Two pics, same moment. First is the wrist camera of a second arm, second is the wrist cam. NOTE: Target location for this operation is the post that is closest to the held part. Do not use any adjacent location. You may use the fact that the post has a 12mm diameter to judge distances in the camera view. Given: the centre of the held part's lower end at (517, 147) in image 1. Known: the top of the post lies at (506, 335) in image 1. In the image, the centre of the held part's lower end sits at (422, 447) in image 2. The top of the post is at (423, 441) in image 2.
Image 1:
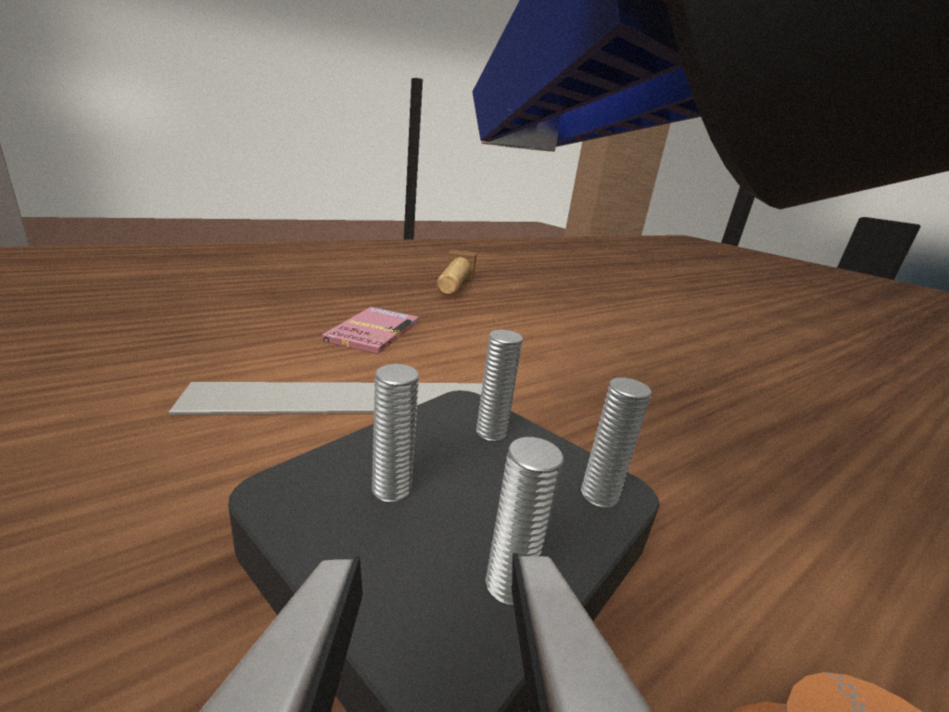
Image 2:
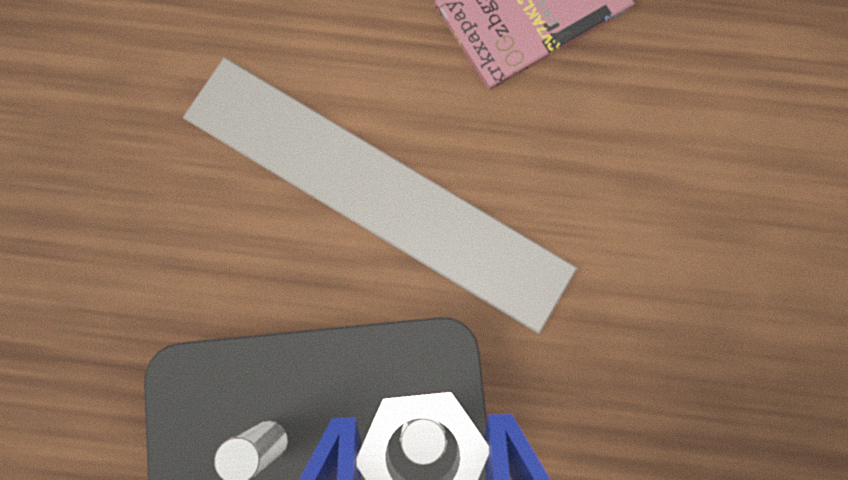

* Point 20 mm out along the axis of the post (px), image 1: (514, 278)
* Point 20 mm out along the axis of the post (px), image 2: (423, 453)
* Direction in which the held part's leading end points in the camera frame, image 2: [0.00, 0.15, 0.99]
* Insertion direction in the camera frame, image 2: [0.00, 0.15, 0.99]
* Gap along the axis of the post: 57.9 mm
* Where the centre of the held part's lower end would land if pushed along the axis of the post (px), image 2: (422, 416)
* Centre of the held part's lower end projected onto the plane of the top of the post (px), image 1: (492, 329)
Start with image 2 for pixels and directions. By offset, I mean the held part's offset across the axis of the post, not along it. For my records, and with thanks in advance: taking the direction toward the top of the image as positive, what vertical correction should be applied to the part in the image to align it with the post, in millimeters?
-6.3 mm
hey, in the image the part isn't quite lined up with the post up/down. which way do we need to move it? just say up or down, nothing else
down
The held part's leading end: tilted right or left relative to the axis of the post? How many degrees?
0.0 deg
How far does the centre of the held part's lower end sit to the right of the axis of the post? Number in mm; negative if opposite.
-0.4
